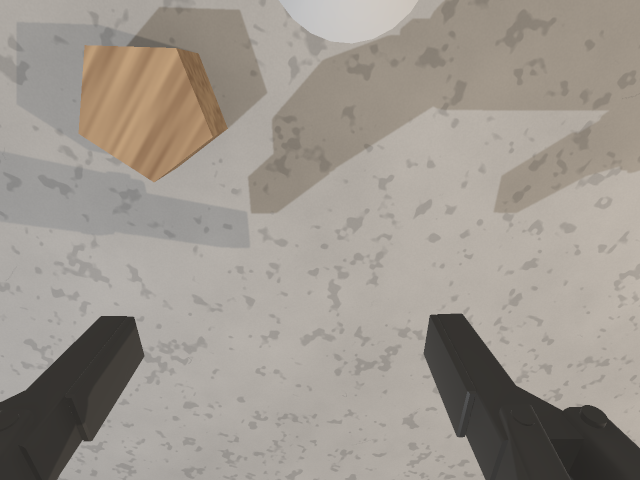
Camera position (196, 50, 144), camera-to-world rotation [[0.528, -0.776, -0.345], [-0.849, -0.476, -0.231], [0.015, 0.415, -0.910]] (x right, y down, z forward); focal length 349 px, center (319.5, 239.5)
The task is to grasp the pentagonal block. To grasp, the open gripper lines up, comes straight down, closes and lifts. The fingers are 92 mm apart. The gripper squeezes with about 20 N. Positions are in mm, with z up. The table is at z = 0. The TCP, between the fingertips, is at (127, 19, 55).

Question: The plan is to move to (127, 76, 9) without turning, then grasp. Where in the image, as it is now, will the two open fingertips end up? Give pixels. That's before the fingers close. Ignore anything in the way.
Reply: (53, 203) and (282, 202)

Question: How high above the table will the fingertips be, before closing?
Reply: 9 mm

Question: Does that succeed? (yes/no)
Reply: no

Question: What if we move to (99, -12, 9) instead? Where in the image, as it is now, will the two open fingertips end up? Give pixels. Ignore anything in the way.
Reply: (223, 340) and (411, 338)

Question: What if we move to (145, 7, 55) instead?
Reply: (196, 313) and (489, 311)

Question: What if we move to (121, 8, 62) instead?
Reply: (157, 379) and (447, 376)

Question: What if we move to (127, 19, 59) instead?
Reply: (133, 346) and (430, 343)

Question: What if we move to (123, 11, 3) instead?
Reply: (204, 275) and (402, 274)
